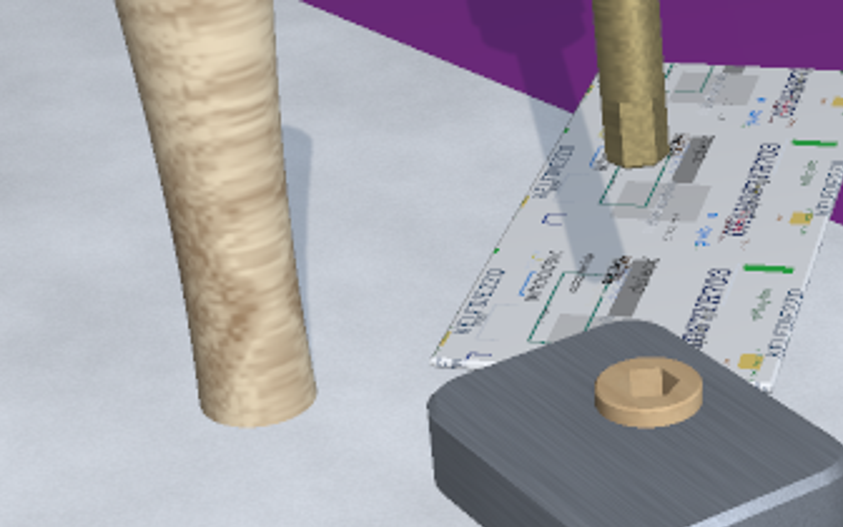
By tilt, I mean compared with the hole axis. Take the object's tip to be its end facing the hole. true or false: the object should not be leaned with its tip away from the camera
false

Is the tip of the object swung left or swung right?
It's swung right.

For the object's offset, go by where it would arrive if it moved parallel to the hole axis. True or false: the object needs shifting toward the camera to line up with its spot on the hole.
True

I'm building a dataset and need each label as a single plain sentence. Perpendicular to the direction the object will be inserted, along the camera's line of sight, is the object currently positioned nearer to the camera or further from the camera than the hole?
It is positioned further from the camera.

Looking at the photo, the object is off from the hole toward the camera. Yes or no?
No
